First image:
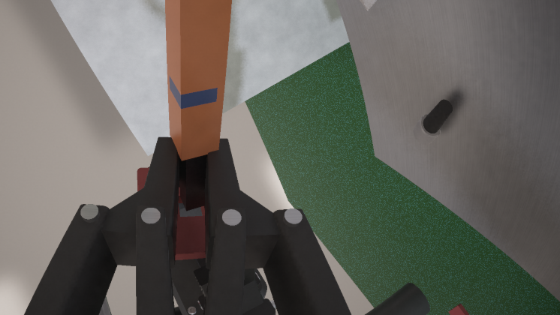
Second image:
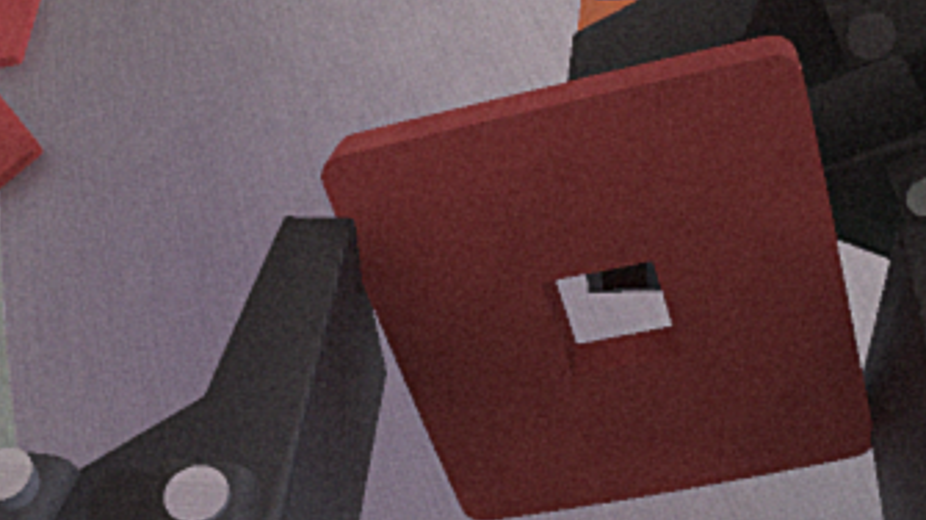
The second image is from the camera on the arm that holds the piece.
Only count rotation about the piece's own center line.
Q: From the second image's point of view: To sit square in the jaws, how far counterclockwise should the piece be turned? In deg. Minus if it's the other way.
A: -15.5
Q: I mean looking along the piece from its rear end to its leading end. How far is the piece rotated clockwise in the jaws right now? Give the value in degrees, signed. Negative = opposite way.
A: -15.5
